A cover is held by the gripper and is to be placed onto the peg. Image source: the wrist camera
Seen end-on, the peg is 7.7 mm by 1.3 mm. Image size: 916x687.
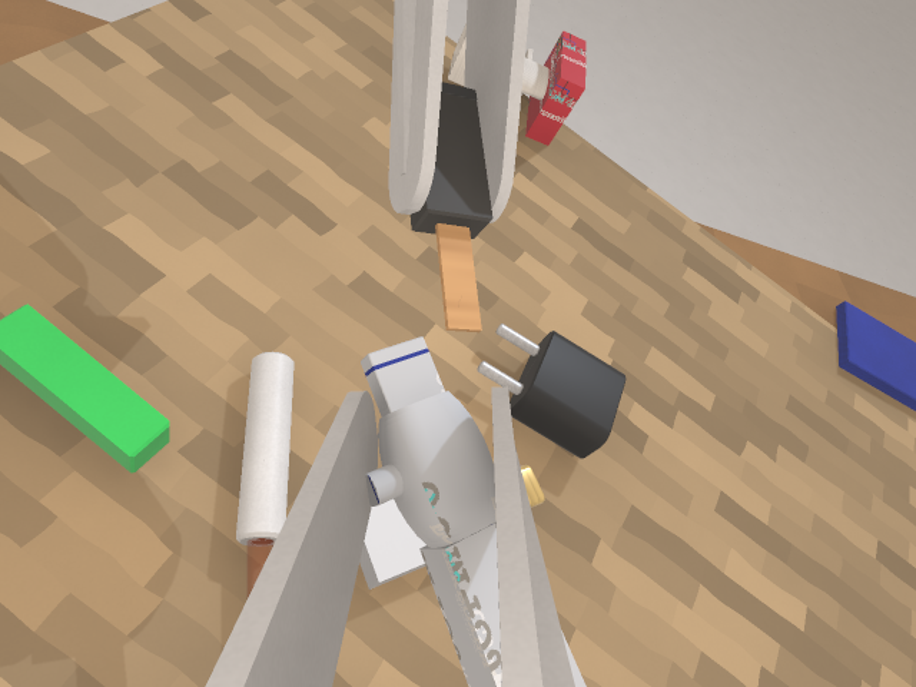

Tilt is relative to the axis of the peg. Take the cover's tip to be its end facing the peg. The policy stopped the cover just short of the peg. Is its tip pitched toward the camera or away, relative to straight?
Its tip is pitched toward the camera.
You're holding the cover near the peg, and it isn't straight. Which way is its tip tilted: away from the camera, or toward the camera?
toward
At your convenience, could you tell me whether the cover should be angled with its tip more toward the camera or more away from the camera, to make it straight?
Away
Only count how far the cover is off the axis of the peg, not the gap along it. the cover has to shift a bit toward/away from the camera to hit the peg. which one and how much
away, 9.0 mm
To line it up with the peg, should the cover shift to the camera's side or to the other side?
the other side
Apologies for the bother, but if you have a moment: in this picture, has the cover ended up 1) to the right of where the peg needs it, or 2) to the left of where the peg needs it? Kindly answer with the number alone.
2
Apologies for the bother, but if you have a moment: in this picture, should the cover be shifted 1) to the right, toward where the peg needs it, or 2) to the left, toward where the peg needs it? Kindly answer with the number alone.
1
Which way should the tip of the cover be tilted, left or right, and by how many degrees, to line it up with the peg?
Right, 17 degrees
